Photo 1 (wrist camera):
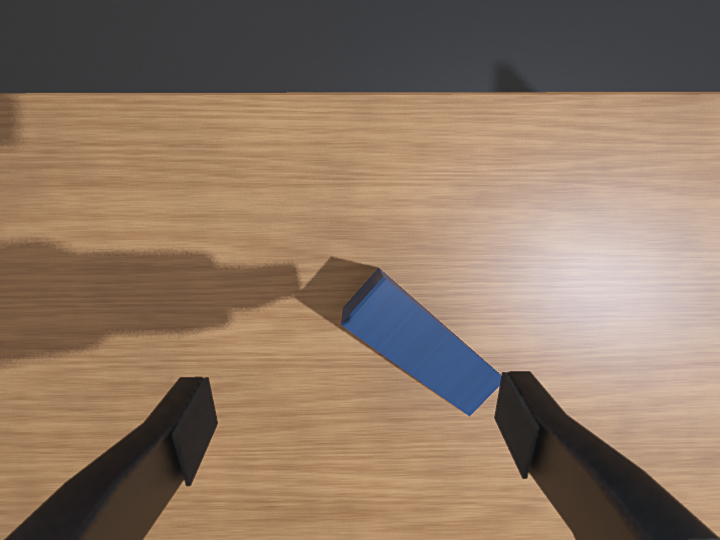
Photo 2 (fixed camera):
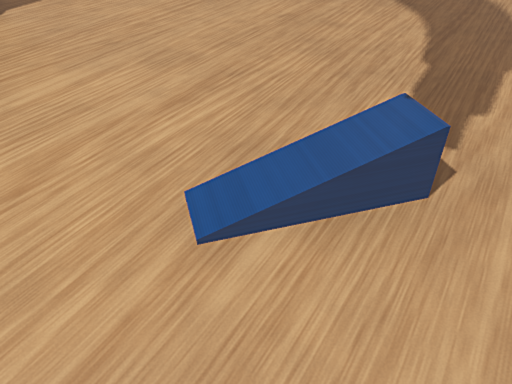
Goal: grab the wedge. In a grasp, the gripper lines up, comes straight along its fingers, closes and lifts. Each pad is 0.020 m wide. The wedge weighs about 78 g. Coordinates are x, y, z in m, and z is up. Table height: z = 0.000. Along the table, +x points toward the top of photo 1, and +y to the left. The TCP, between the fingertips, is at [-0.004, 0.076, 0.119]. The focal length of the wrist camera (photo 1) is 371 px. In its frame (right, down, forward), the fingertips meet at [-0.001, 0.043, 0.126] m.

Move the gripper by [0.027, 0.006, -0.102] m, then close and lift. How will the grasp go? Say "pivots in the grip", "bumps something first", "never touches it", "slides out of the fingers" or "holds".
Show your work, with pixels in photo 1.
Open fingertips: [266, 276] and [425, 274]
Their height above the table: 0.017 m
Way in: clear.
The fingers overlap it by 0.026 m from their tips.
They meet a corner or a slope.
That's too steep for friction to hold.
Answer: slides out of the fingers

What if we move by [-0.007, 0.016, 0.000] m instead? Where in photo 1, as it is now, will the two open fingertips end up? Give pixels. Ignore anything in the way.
[168, 418] and [451, 413]

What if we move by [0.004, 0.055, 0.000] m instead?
[46, 390] and [334, 385]

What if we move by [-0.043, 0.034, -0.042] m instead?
[179, 445] and [386, 441]

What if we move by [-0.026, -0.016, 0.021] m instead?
[245, 520] and [573, 512]
